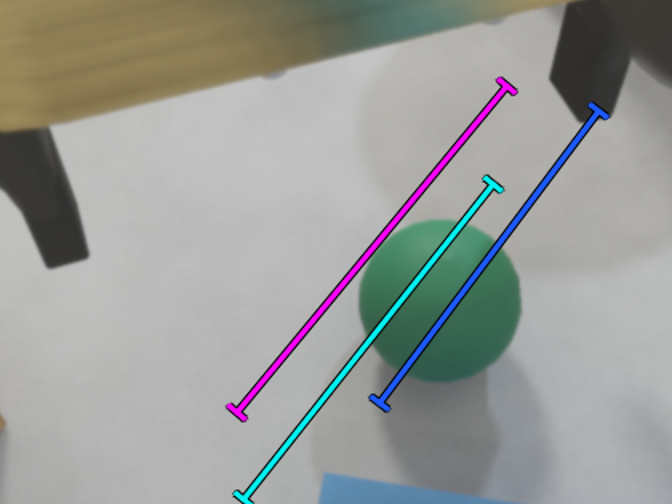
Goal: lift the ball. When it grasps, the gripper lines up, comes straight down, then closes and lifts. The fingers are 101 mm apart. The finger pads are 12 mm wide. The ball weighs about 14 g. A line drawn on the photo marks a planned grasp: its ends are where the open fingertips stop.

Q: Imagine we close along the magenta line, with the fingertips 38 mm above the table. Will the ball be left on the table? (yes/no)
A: yes
